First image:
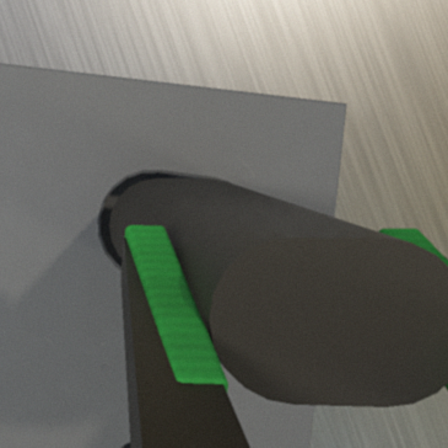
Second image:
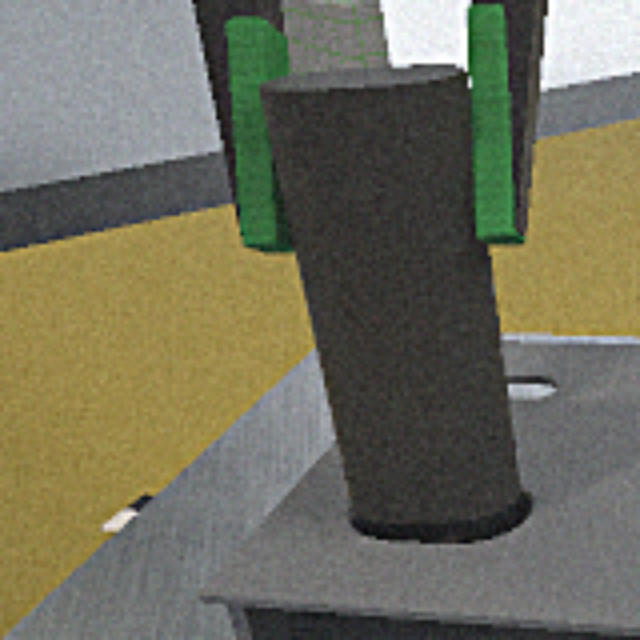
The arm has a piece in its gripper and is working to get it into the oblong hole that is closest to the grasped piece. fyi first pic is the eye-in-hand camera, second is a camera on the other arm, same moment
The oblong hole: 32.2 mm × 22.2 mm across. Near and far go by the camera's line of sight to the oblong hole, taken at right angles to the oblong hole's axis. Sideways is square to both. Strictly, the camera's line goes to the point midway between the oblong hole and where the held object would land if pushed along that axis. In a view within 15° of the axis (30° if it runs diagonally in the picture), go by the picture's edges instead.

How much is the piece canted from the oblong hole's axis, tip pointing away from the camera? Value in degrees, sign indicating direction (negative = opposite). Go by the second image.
-2.3

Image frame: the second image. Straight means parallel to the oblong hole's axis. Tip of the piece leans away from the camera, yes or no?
No

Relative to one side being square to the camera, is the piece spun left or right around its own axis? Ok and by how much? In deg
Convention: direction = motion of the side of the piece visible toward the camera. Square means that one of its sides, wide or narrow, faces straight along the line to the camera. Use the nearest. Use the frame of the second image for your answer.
Left, 17.4°

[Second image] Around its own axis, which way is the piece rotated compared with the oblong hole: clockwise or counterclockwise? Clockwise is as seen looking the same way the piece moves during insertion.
Counterclockwise

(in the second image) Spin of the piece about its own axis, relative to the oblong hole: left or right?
Right

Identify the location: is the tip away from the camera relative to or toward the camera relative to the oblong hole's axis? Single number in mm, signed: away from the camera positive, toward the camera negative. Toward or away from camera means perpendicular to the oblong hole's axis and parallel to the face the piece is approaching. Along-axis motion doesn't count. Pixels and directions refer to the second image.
-1

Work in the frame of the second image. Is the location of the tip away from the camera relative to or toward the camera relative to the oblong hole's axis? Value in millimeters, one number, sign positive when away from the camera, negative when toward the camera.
-1

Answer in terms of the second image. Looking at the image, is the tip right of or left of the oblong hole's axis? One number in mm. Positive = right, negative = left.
0
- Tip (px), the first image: (183, 227)
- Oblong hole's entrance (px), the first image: (179, 229)
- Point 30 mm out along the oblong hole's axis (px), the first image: (224, 252)
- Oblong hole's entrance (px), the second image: (440, 507)
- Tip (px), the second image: (436, 494)
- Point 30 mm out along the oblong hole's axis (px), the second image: (412, 347)
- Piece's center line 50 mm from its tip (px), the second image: (385, 202)
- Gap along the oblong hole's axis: 3 mm
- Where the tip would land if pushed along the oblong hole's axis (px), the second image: (439, 509)
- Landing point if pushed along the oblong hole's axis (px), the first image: (179, 225)
